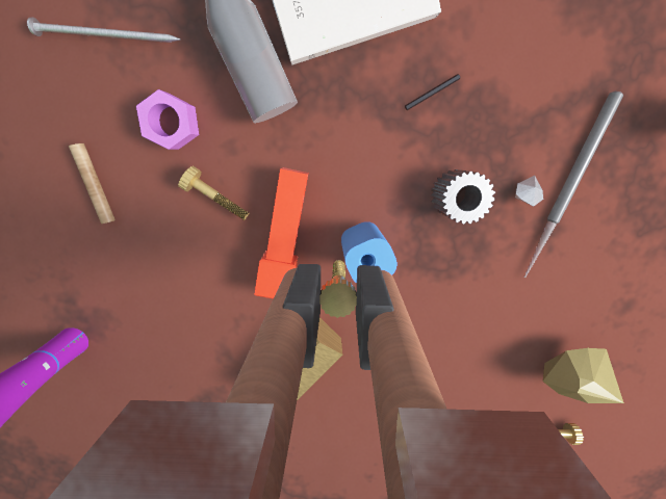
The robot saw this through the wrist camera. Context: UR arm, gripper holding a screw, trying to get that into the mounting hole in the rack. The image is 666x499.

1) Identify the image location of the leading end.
x=339, y=265
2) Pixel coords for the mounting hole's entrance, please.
x=367, y=261
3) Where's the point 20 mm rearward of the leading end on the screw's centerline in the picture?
x=338, y=280
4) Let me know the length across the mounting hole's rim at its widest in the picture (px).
13
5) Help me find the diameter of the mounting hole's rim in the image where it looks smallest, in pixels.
12
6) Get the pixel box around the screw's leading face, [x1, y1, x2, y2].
[333, 260, 344, 271]
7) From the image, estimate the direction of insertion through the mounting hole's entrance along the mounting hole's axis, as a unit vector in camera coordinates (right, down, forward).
[-0.03, -0.28, 0.96]
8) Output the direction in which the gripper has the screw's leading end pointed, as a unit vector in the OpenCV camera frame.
[0.02, -0.28, 0.96]
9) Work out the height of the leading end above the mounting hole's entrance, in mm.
9
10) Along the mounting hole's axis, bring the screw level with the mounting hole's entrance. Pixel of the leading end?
x=338, y=259
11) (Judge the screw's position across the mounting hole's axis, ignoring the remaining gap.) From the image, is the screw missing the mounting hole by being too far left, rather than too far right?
Yes
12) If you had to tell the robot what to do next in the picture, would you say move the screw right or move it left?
I'd say move it right.
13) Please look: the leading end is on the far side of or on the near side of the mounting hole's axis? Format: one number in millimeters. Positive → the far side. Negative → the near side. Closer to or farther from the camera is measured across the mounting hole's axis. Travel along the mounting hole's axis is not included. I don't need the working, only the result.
-5
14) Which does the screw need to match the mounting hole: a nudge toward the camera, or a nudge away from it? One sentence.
It needs a nudge away from the camera.
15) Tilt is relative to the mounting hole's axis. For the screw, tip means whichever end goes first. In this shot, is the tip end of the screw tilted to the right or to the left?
It's tilted to the right.
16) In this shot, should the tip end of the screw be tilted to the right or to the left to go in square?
It should be tilted to the left.
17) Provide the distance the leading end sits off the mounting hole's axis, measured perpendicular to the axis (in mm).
15
